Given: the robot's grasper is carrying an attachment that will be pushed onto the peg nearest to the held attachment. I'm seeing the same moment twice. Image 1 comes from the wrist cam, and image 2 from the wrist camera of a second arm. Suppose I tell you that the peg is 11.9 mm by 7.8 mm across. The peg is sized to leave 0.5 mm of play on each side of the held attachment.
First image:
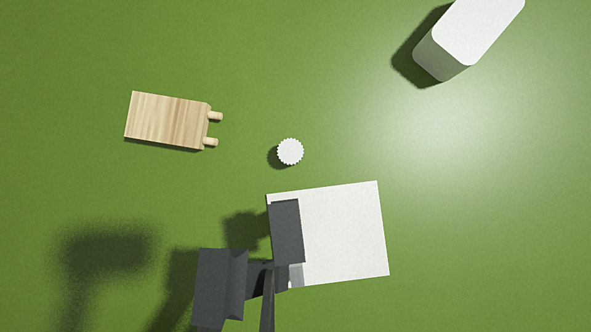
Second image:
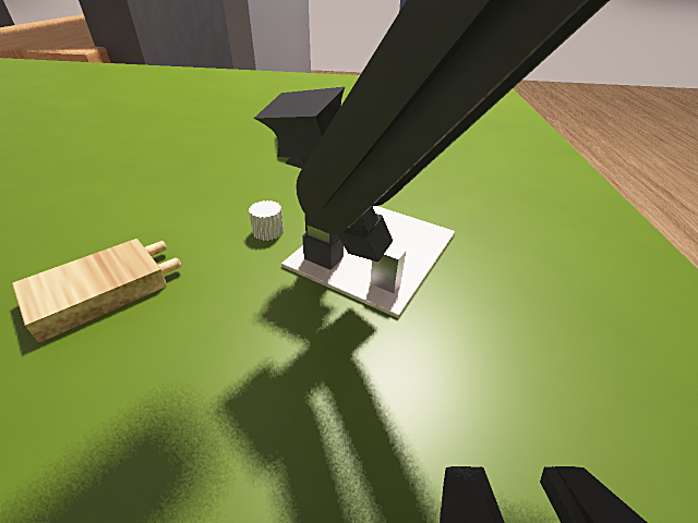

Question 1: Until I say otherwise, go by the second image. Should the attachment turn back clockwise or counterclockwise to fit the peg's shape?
counterclockwise

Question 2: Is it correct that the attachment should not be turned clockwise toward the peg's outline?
Yes

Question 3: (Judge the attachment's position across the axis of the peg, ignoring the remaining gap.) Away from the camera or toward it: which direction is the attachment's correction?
Away from the camera.

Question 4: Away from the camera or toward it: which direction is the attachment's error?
Toward the camera.

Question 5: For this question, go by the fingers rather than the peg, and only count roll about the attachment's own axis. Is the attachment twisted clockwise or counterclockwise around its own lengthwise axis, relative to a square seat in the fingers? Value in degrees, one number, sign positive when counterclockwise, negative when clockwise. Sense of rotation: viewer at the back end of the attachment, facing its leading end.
-2

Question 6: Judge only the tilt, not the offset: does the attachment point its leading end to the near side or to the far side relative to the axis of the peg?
Far side

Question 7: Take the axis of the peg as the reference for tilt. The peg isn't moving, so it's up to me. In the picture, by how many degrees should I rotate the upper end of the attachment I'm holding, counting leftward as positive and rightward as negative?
-22°

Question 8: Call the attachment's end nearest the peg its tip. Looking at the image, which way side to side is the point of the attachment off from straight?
Right

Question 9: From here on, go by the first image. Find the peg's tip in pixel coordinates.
(296, 276)

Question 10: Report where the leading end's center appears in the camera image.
(279, 274)

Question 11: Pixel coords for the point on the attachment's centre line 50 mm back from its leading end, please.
(228, 283)

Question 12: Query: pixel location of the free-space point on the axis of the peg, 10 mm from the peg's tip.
(296, 283)

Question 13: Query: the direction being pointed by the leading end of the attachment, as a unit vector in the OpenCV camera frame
[0.35, 0.27, 0.90]

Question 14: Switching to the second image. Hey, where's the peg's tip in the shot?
(389, 249)

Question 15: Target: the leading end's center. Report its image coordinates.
(370, 247)

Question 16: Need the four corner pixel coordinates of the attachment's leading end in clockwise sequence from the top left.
(362, 233), (394, 240), (378, 262), (347, 253)

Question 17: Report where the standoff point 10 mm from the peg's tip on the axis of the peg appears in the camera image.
(392, 230)

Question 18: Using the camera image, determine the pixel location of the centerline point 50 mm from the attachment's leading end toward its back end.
(315, 139)

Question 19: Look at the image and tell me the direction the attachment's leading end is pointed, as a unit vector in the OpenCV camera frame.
[0.38, 0.63, 0.68]

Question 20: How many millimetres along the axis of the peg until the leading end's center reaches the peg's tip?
5.4 mm

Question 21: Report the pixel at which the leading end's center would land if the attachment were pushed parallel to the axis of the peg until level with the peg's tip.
(369, 257)

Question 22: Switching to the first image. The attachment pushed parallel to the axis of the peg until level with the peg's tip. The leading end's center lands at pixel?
(279, 271)

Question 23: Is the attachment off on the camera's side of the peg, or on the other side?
the camera's side

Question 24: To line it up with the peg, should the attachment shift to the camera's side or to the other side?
the other side
